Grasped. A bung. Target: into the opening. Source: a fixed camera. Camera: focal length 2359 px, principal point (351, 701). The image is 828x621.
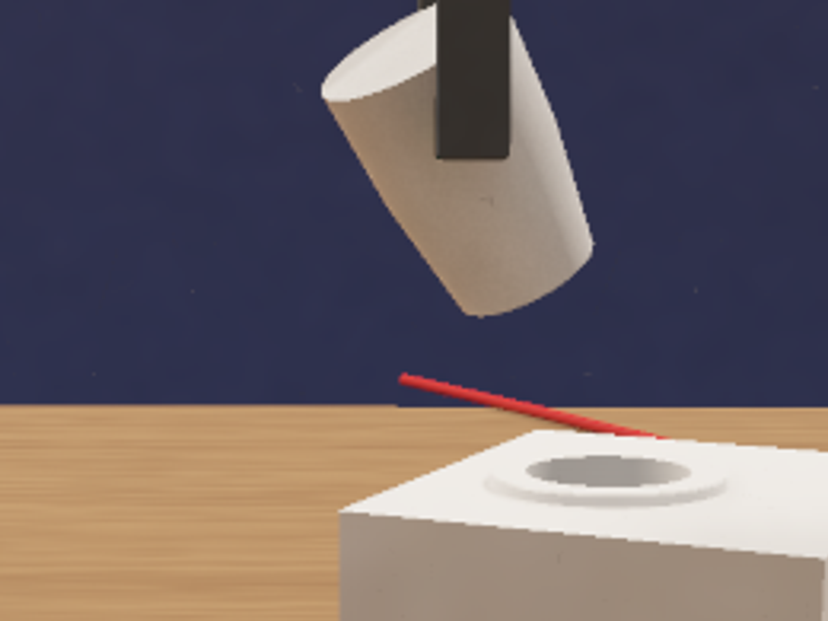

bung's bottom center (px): (526, 274)
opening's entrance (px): (608, 471)
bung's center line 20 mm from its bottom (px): (466, 154)
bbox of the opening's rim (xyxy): [525, 455, 691, 487]
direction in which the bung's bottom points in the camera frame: [0.46, 0.76, 0.47]
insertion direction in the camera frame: [0.01, 0.96, 0.28]
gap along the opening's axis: 34.8 mm
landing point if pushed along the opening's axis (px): (522, 509)
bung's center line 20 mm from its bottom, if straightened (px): (528, 132)
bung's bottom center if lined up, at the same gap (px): (613, 252)
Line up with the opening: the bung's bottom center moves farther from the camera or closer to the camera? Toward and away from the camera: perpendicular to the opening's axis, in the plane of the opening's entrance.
farther
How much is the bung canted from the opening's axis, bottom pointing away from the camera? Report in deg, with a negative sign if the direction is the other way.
+17.7
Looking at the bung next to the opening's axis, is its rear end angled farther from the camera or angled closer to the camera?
closer
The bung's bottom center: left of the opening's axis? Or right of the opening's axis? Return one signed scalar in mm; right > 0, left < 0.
-13.1
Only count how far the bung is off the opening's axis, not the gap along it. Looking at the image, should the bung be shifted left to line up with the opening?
No
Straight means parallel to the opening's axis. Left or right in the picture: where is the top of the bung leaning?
Left
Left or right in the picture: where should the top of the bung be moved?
Right
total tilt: 30.5°
